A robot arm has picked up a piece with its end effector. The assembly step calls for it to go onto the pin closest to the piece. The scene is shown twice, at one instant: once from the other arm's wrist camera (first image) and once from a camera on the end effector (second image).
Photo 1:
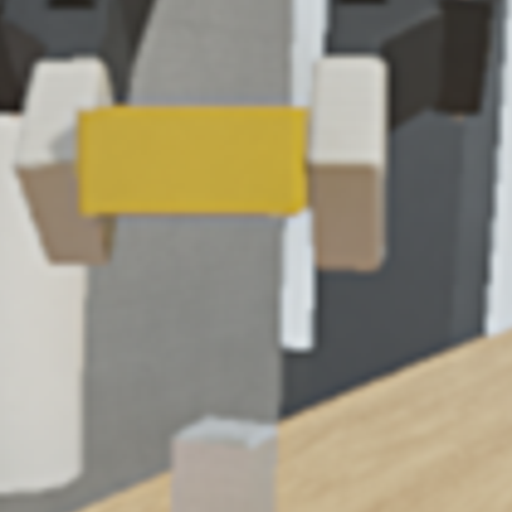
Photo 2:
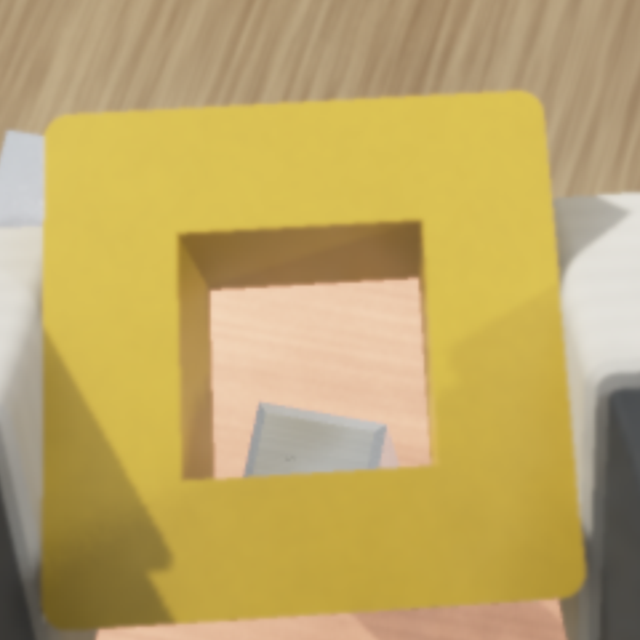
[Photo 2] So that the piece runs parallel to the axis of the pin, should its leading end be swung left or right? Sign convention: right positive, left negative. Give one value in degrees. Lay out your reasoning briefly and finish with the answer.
Leading end at [319, 387]
10 mm back along its center line: [309, 360]
If it were straight, that would be at [304, 361]
The difference has a component of 5.3 px right
At about 16.82 px/mm, that's 5.3 / 16.82 = 0.3 mm
Its tail end leans asin(0.3 / 10) = 2° that way, so its leading end points left
Final answer: +2
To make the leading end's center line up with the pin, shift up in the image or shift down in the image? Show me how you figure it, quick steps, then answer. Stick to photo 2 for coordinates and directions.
Leading end at [319, 387], pin at [309, 476]
Gap along the axis ≈ 32.6 mm
Pushed straight on, it lands at [350, 444]
Its miss has a component of 31.8 px up in the image
Scale that way ≈ 11.23 px/mm
Offset = 31.8 / 11.23 = 2.8 mm
Final answer: Down
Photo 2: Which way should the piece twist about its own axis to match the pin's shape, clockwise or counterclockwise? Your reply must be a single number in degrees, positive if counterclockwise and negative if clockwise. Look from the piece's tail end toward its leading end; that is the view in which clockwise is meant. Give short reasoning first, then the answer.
Across its leading end, its midline runs from [97, 401] to [538, 374]
Matched to the pin, that would run from [103, 348] to [536, 426]
So it's rolled about 14° counterclockwise
Final answer: -14
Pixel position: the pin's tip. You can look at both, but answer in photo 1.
[226, 428]
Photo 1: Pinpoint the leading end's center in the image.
[203, 207]
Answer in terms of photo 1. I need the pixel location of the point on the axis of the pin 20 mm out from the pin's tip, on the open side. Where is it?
[230, 294]
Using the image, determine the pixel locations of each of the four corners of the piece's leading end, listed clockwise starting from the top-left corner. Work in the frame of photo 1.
[75, 216], [121, 201], [315, 202], [301, 216]
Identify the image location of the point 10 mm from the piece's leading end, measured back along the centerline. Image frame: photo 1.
[203, 137]
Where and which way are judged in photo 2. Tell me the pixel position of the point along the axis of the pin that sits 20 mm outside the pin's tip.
[283, 451]
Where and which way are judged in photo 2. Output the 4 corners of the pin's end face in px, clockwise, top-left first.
[265, 412], [374, 431], [353, 542], [242, 522]
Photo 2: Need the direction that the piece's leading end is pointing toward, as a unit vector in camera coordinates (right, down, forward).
[-0.02, 0.25, 0.97]
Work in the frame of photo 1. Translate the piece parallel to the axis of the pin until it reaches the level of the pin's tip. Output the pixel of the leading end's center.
[197, 431]
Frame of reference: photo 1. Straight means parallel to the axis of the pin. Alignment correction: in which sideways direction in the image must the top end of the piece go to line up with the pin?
Right
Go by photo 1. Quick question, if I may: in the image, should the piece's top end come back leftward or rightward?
It should come back 2° rightward.
